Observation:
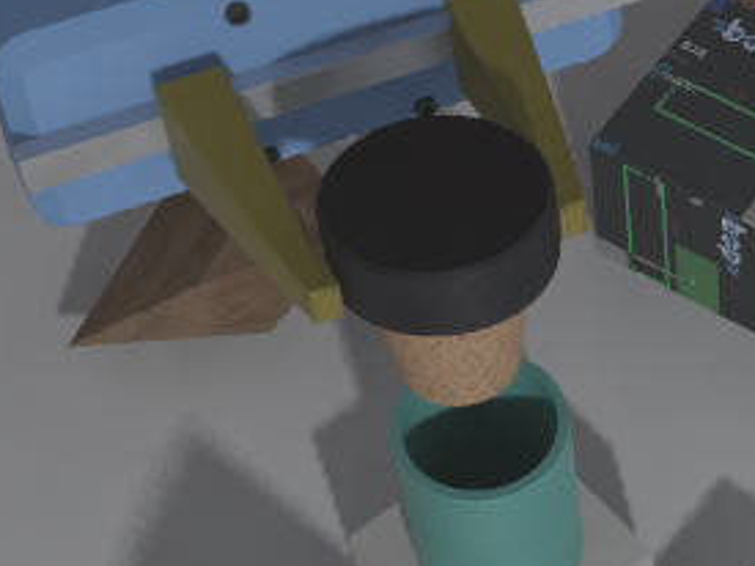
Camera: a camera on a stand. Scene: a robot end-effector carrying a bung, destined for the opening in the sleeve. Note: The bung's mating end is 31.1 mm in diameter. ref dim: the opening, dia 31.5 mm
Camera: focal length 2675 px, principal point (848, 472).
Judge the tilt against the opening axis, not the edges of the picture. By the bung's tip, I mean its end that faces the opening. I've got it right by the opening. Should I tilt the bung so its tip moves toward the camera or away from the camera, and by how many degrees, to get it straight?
Tip away from the camera, 8.4°
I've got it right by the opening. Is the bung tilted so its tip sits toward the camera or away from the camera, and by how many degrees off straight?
Tip toward the camera, 8.4°
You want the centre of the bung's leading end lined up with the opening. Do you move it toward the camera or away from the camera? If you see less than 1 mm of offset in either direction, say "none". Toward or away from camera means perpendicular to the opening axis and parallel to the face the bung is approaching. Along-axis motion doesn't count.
Toward
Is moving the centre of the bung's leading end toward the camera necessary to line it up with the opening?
Yes
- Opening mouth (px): (479, 424)
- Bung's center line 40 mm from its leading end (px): (438, 213)
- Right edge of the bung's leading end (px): (519, 352)
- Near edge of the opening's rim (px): (491, 489)
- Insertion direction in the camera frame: [-0.02, 0.53, 0.85]
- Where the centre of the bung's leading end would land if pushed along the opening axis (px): (470, 416)
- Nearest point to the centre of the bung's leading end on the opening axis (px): (470, 369)
